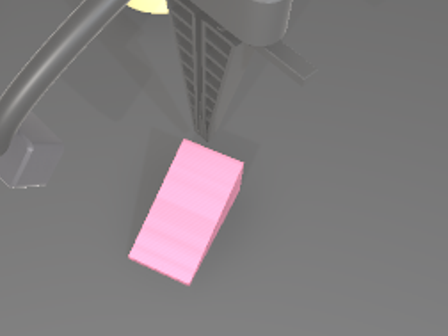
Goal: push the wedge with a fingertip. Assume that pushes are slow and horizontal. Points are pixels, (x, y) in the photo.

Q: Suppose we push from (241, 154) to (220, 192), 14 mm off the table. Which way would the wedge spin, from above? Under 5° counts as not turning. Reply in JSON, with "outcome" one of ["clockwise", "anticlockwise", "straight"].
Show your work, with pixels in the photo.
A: In the photo, it goes mostly down.
The center of mass is at (193, 201).
The push's line passes right of the center of mass.
Pushing down, right of the center of mass, turns it clockwise.
Answer: {"outcome": "clockwise"}
